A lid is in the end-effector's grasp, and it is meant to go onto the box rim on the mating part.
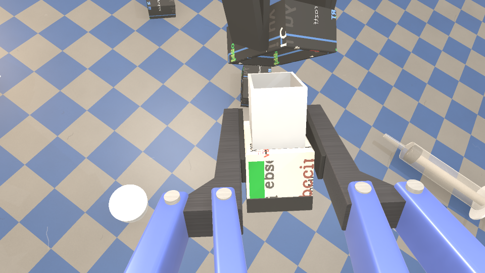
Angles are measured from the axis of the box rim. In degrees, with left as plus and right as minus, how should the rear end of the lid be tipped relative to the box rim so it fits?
-2°
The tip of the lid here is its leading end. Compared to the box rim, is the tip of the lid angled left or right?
Right.
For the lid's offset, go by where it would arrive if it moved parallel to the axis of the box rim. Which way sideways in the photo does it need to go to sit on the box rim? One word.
left
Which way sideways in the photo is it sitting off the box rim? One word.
right
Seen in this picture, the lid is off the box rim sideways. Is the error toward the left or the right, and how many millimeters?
Toward the right, 1.9 mm
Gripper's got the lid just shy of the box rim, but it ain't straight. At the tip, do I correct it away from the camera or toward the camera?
Away
